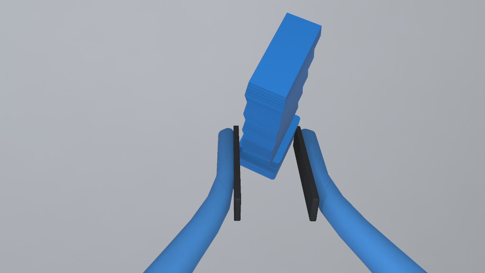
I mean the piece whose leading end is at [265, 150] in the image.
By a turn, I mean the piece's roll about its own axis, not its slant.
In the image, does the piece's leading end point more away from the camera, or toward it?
away
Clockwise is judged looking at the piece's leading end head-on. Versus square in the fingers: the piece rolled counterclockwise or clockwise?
counterclockwise
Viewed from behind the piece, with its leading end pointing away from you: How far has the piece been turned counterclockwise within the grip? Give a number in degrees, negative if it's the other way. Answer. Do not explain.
-26
